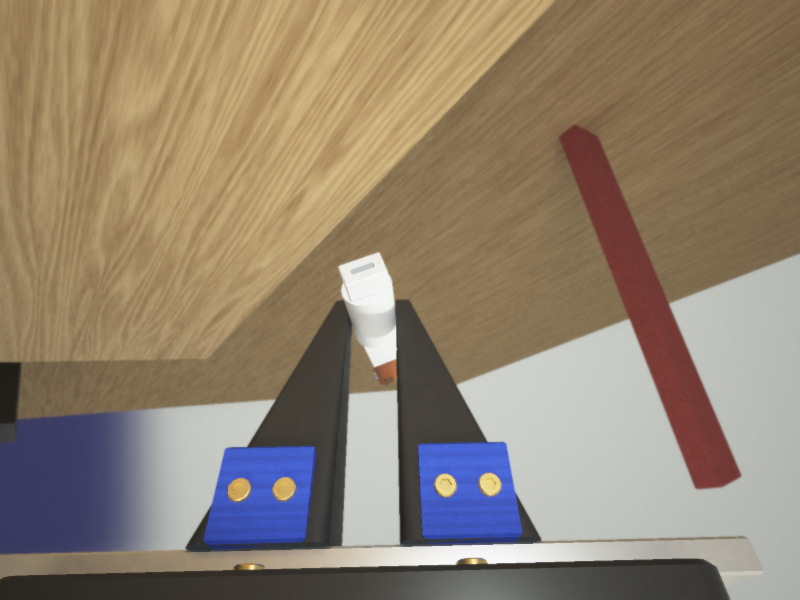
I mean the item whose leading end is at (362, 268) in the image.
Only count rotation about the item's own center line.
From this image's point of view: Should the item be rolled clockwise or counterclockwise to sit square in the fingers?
Clockwise
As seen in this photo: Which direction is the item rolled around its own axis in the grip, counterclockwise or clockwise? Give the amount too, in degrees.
Counterclockwise, 20 deg
